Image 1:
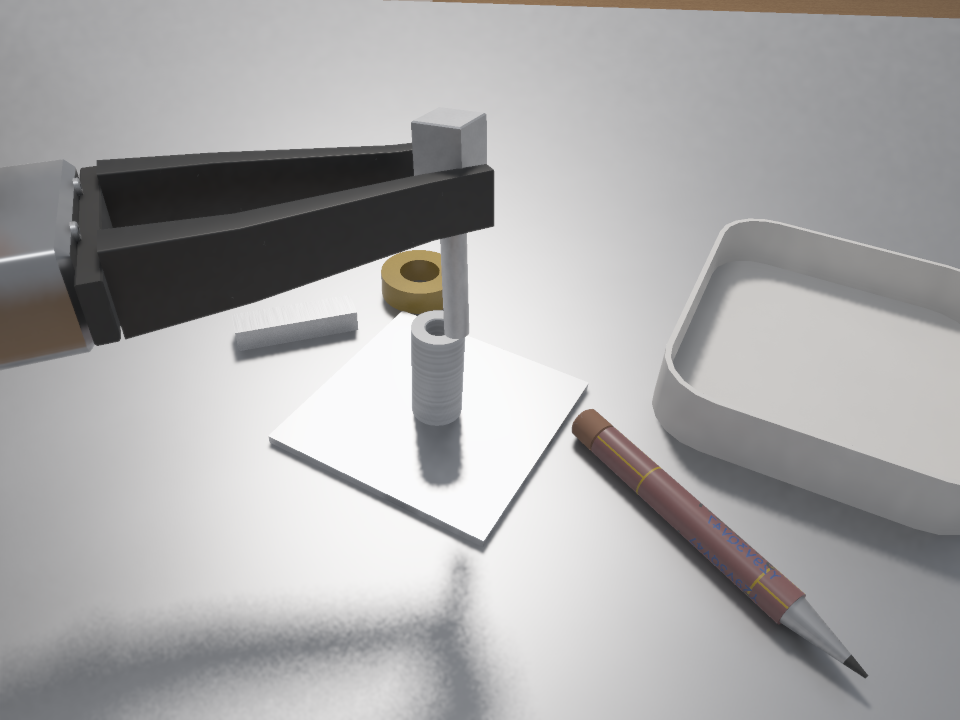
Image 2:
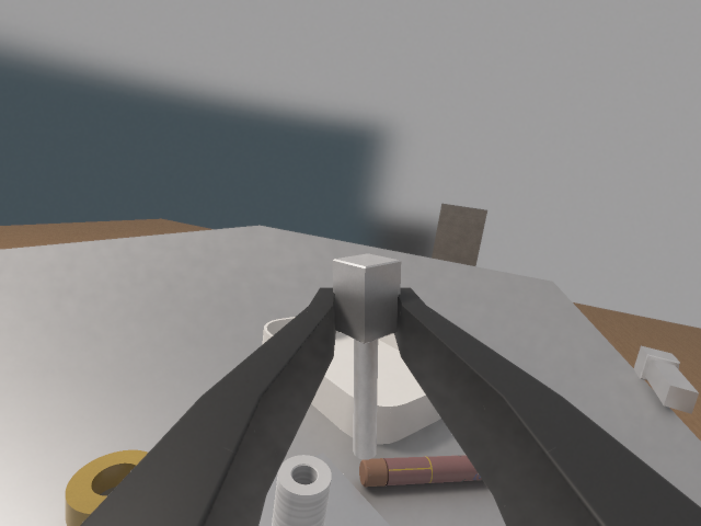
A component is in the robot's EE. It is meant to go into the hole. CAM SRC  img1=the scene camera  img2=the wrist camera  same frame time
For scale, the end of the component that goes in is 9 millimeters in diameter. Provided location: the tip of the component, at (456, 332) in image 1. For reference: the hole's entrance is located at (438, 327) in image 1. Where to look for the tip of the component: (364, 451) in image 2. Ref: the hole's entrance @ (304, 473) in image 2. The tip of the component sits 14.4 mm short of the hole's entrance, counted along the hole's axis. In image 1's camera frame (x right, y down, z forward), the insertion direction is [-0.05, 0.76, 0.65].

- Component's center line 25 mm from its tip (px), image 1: (454, 269)
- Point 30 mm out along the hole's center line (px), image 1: (439, 262)
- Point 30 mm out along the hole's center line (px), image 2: (314, 406)
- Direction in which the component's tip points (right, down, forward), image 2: [0.00, 0.98, 0.21]
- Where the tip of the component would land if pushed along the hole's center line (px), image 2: (359, 483)
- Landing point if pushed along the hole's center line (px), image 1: (455, 362)
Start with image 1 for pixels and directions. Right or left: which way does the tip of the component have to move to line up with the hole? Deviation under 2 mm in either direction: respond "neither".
Left
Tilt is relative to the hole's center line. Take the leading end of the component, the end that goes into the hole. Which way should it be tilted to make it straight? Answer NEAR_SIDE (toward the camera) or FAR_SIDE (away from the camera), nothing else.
FAR_SIDE
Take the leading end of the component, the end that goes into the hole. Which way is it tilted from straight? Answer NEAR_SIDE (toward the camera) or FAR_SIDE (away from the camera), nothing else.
NEAR_SIDE
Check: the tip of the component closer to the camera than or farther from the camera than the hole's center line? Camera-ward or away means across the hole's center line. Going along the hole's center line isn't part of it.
Closer
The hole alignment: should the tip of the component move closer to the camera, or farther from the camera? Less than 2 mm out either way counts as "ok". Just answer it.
Farther
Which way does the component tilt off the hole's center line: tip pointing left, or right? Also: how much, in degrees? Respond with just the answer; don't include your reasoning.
4 degrees right
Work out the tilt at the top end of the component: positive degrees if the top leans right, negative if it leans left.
-4°
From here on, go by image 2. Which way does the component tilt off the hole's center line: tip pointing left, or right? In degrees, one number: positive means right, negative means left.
8
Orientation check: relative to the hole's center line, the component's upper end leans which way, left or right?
Left
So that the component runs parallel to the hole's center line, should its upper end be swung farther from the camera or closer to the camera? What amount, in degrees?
1 degree farther
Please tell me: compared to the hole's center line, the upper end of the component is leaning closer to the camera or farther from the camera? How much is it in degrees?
1 degree closer
